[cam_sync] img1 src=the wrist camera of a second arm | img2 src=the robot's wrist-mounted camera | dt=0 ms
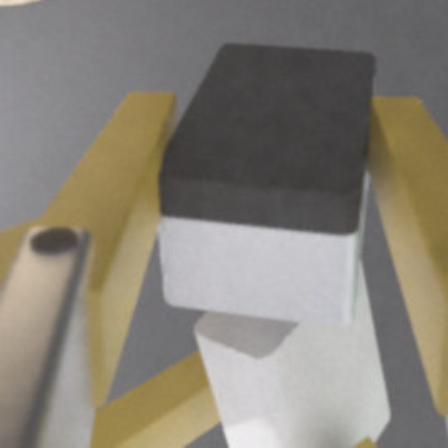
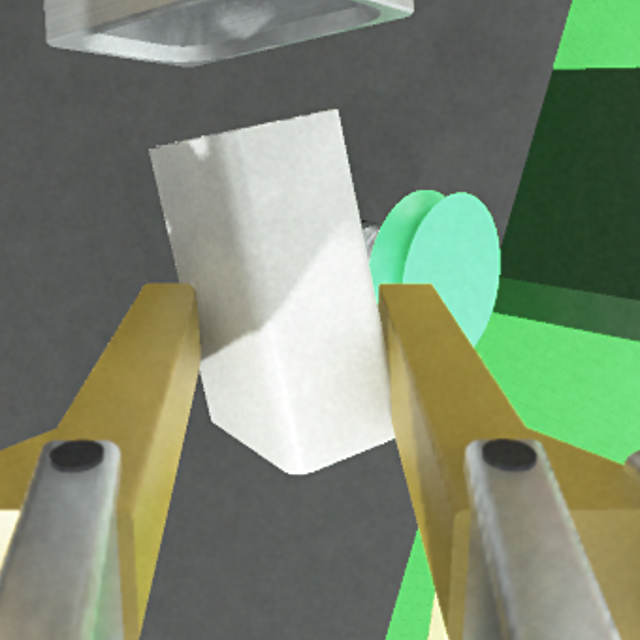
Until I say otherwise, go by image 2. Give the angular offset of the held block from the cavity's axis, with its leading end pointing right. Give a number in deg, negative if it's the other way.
-9

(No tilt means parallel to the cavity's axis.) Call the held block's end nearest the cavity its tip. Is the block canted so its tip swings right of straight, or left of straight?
Left

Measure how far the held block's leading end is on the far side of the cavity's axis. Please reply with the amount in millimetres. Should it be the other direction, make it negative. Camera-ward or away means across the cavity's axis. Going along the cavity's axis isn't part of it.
0

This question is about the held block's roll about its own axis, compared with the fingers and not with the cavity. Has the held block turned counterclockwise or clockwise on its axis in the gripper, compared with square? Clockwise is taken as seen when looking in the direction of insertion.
clockwise

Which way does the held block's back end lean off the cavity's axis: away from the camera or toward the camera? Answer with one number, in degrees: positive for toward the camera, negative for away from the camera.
-7

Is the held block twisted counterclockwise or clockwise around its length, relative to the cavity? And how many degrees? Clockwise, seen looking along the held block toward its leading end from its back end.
26° counterclockwise
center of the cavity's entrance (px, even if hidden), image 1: (279, 223)
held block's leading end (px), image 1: (279, 286)
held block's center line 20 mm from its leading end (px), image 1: (299, 368)
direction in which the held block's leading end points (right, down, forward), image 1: [-0.20, -0.91, -0.37]
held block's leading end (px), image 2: (235, 129)
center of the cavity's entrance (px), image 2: (226, 30)
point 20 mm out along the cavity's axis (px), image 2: (234, 175)
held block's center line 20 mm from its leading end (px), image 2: (266, 270)
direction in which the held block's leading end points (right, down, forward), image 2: [-0.21, -0.97, -0.12]
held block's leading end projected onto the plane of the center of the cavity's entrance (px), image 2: (229, 29)
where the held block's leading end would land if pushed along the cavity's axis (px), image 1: (278, 226)

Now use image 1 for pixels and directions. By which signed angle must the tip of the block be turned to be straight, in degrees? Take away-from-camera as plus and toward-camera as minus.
-4°

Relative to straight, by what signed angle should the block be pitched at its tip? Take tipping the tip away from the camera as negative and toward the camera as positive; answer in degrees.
+4°

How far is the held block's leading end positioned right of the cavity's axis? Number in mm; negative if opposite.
0
